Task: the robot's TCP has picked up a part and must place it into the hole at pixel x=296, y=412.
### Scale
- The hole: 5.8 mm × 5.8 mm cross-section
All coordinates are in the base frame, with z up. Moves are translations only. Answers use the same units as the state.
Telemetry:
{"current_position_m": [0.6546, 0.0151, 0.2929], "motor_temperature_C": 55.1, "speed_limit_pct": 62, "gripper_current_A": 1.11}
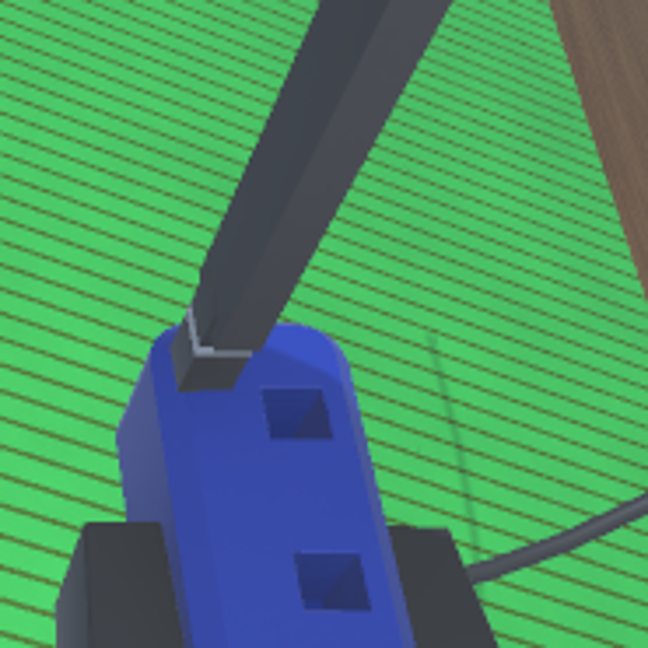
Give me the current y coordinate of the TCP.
0.0151

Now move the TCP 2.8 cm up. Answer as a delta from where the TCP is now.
[0.0000, 0.0000, 0.0280]
